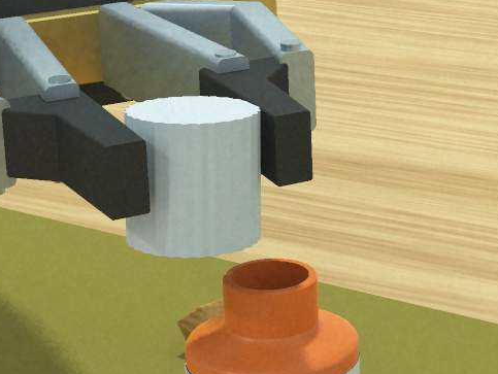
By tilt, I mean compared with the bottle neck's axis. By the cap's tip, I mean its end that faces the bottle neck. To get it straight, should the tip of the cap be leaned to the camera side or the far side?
Lean it 4° to the far side.

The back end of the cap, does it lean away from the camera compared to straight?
Yes

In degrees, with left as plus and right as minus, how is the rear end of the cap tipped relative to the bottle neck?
-2°

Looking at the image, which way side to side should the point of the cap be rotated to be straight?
Right

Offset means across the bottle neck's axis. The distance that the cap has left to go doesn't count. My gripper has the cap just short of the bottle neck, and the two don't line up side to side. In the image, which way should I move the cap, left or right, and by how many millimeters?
Right, 14.7 mm

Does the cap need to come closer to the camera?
No.

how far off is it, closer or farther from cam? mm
closer, 6.5 mm
